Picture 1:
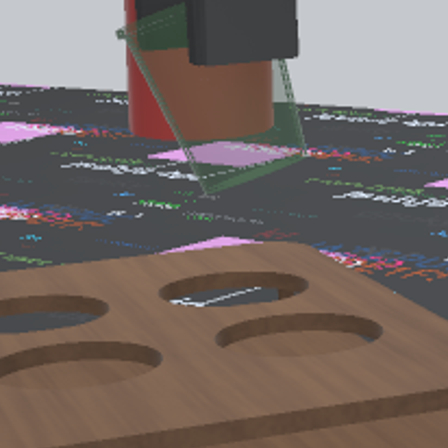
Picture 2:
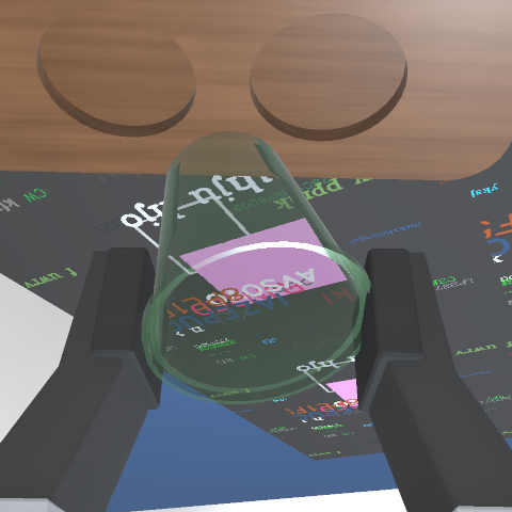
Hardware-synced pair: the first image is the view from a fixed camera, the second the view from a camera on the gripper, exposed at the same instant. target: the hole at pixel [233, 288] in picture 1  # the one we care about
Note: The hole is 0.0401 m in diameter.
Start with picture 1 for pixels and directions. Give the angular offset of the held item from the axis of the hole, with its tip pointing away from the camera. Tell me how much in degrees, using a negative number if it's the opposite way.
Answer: -7
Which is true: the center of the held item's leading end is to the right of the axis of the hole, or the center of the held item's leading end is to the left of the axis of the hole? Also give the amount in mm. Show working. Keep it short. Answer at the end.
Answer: Tip at (256, 175), hole at (233, 288)
Gap along the axis ≈ 33.7 mm
Pushed straight in, it lands at (263, 307)
Its miss has a component of 28.9 px to the right
Scale that way ≈ 3.89 px/mm
Offset = 28.9 / 3.89 = 7.4 mm
Answer: Right, 7.4 mm
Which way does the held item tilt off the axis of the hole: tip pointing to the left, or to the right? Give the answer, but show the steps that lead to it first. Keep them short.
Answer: Tip at (256, 175)
20 mm back along its center line: (228, 99)
If it were straight, that would be at (252, 95)
The difference has a component of 23.9 px to the left
At about 4.03 px/mm, that's 23.9 / 4.03 = 5.9 mm
Its rear end leans asin(5.9 / 20) = 17° that way, so its tip points to the right
Answer: Right
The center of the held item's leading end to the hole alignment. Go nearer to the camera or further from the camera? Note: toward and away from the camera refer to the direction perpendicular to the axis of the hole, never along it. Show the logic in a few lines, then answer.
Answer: Picture 1: tip at (256, 175), hole at (233, 288)
Picture 2: tip at (225, 185), hole at (327, 84)
Let g be the gap along the axis, d the offset away from picture 1's camera, and s the offset to the right in picture 1
s ≈ 7.4 mm
In picture 1 it looks 27.6 mm out along the axis: 0.97 g + 0.22 d = 27.6
In picture 2 it looks -24.2 mm across the axis (right is positive): 0.9 d - 0.43 s = -24.2
Solving: g = 33.8 mm, d = -23.4 mm
Answer: Further
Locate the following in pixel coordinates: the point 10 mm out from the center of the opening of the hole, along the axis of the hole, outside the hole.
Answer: (231, 251)
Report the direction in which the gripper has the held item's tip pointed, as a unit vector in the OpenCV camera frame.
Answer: [0.35, 0.94, 0.00]
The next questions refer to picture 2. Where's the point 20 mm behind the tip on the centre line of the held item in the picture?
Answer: (239, 240)
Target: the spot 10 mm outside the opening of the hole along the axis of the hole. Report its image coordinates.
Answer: (328, 112)
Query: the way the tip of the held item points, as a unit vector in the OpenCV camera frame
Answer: [-0.17, -0.69, 0.70]
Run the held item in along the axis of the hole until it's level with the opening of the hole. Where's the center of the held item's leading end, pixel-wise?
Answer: (232, 84)
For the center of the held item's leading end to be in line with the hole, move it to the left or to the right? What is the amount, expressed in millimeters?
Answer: Right, 24.4 mm
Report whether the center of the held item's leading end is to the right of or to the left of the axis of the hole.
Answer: Left
